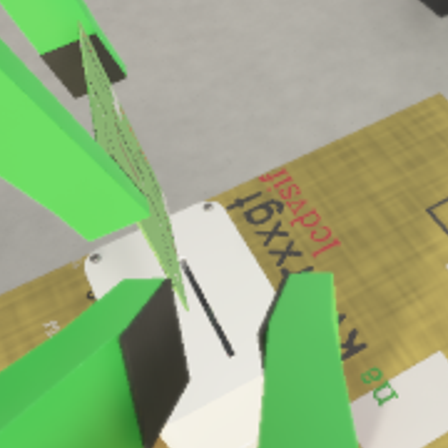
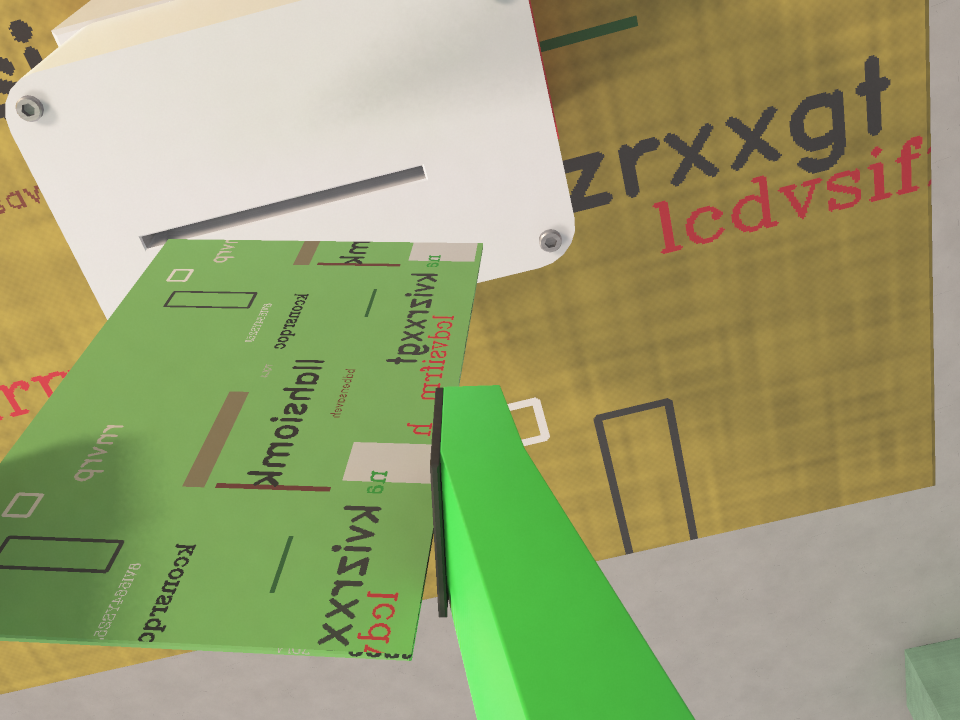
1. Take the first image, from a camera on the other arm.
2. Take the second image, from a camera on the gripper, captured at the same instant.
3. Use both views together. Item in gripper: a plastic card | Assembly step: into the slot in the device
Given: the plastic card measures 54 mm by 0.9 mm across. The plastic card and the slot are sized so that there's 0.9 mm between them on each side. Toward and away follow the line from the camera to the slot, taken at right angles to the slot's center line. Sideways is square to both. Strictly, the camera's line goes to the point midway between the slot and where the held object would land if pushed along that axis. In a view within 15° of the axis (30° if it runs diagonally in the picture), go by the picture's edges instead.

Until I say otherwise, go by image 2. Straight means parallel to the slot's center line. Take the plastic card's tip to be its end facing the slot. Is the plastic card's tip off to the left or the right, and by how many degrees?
The right, 7°

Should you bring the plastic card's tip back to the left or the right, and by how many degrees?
The left, 7°

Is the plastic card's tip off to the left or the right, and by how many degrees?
The right, 7°

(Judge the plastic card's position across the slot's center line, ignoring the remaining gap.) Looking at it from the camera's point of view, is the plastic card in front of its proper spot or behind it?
front

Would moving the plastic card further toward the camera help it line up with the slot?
No

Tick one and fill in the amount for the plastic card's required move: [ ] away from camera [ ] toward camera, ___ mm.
Away from camera, 5.9 mm

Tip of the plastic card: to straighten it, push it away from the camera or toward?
Away

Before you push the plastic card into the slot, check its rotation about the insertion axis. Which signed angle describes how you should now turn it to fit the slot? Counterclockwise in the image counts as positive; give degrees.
+12°

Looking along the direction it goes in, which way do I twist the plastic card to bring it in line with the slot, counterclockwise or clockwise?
Twist it 12° counterclockwise.

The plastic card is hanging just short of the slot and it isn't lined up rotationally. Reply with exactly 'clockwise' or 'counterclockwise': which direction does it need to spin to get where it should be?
counterclockwise

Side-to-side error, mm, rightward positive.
8.6 mm

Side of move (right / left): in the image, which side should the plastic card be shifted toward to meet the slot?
Left
